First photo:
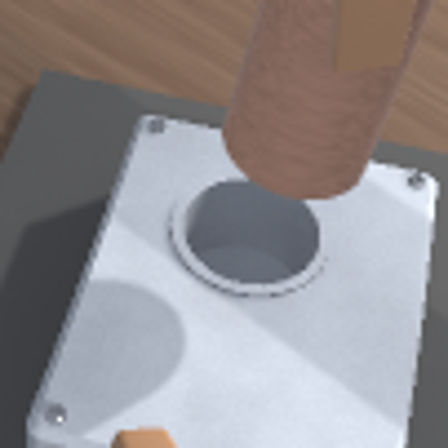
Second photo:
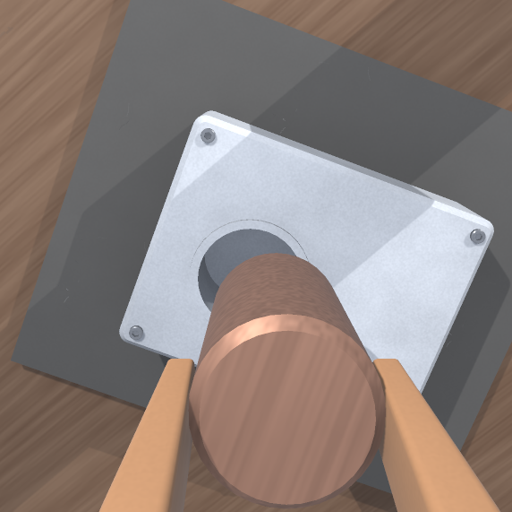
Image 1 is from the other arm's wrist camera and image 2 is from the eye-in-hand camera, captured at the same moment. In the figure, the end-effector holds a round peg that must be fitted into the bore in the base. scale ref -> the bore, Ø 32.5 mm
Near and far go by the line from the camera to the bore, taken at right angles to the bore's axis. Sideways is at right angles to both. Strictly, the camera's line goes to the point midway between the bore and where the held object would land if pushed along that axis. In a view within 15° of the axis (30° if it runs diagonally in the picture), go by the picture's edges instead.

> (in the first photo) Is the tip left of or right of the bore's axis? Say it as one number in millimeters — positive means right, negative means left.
5

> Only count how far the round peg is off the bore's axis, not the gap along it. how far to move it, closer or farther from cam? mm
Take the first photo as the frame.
farther, 5 mm

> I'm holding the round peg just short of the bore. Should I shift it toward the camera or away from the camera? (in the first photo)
I should shift it away from the camera.

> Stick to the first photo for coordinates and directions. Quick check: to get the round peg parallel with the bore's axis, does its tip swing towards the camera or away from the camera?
away

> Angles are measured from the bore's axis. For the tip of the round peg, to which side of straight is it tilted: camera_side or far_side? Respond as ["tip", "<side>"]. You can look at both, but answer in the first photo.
["tip", "camera_side"]

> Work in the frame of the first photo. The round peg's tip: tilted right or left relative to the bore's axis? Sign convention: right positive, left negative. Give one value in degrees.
-6

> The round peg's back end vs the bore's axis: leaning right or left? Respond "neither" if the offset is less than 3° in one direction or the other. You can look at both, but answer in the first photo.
right
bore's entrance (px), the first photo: x=252, y=229
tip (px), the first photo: x=292, y=151
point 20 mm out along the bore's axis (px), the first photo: x=265, y=170
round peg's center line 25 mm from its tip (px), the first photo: x=324, y=61
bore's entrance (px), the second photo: x=249, y=279
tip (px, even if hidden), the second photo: x=275, y=313
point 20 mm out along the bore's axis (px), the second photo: x=249, y=304
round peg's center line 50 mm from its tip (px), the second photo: x=285, y=404
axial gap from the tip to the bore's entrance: 33 mm
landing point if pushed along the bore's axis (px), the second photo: x=271, y=270
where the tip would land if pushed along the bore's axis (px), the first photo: x=269, y=251
